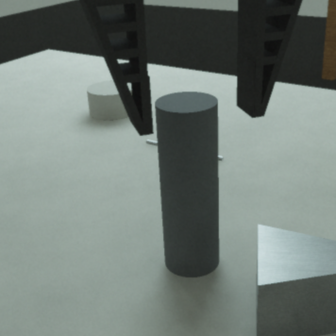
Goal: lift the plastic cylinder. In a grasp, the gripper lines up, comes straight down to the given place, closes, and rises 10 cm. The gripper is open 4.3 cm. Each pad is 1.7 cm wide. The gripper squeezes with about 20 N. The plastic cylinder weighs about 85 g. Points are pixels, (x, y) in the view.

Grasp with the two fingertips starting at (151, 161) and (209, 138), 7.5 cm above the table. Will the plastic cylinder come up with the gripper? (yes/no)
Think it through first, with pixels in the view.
Way in: clear.
The fingers overlap it by 3.0 cm from their tips.
Width at the pads: 3.3 cm
Once gripped, the pads press on it head-on.
Weight: about 85 g
Center of mass: (189, 187), 0.5 cm horizontally from the middle of where it's gripped
The pads can hold that.
Answer: yes
